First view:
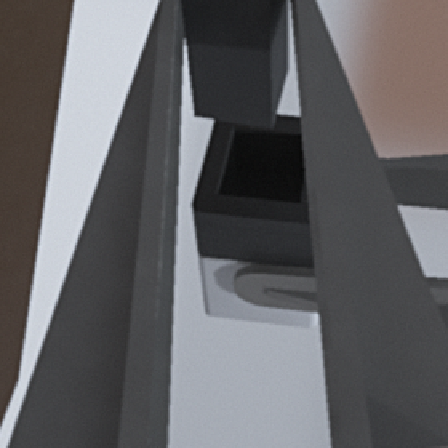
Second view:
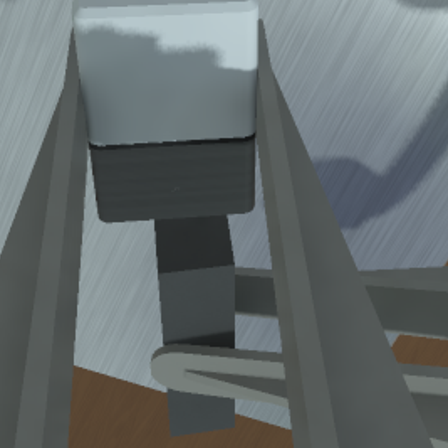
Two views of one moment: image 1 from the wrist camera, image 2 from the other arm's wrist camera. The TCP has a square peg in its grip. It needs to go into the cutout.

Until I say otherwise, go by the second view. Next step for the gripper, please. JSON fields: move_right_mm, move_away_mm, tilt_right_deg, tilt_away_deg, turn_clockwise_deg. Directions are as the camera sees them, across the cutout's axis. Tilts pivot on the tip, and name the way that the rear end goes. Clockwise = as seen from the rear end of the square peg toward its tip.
{"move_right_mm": -2.7, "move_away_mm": -3.7, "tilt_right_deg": 0, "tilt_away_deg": 0, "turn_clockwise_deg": -3}

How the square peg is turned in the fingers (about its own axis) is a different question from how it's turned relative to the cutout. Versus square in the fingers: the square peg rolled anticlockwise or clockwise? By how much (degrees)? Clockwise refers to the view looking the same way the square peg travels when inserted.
Clockwise, 15°

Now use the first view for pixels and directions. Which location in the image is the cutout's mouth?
(265, 163)

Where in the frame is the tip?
(243, 91)

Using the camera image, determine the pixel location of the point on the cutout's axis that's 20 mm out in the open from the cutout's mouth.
(263, 105)

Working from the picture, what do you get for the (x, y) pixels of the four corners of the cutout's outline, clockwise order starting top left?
(234, 126), (310, 134), (300, 202), (217, 193)

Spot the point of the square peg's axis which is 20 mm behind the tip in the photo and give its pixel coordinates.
(239, 22)

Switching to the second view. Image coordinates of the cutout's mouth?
(175, 161)

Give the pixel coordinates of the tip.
(193, 239)

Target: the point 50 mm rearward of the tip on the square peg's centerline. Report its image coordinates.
(198, 375)

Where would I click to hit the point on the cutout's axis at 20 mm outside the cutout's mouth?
(179, 231)

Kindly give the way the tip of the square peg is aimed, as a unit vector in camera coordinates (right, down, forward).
[0.03, -0.82, -0.57]

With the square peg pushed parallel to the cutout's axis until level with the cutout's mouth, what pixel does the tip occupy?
(189, 147)

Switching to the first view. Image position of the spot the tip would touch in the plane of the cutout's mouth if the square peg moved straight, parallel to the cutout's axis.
(247, 171)
